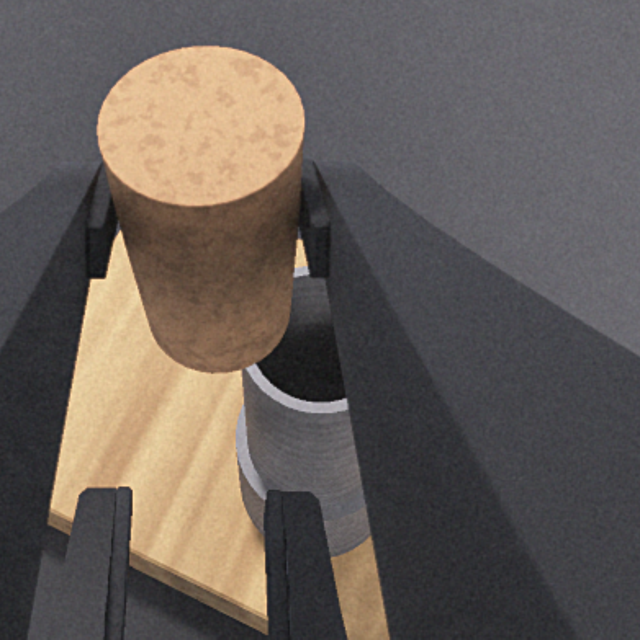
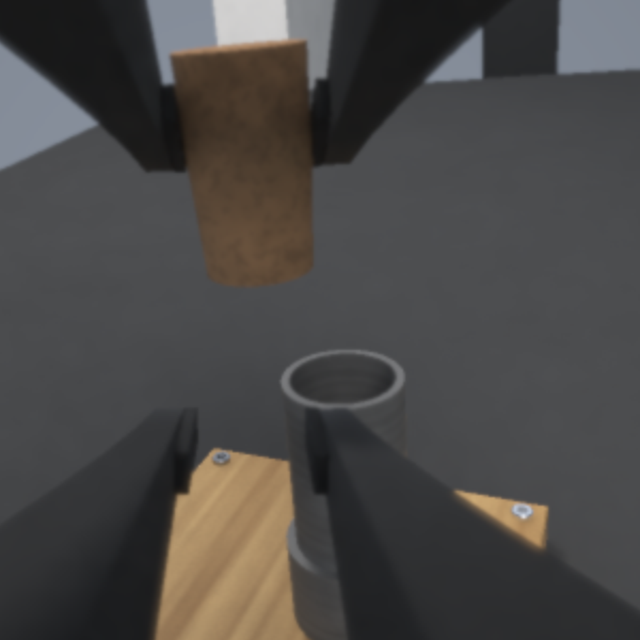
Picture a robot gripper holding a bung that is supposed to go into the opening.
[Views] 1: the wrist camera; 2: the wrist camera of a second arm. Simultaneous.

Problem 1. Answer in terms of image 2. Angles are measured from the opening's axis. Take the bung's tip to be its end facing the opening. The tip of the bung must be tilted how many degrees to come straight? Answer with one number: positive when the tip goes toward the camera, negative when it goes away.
-2.3°

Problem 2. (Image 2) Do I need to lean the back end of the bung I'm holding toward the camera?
Yes.

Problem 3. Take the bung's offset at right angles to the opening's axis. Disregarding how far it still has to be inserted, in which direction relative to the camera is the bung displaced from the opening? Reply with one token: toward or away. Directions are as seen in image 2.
toward

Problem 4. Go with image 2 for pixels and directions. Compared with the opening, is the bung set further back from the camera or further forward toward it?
Further forward

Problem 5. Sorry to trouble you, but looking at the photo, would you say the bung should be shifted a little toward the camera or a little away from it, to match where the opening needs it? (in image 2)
away

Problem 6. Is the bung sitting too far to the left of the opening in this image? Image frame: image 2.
Yes

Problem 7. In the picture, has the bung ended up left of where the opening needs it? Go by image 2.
Yes
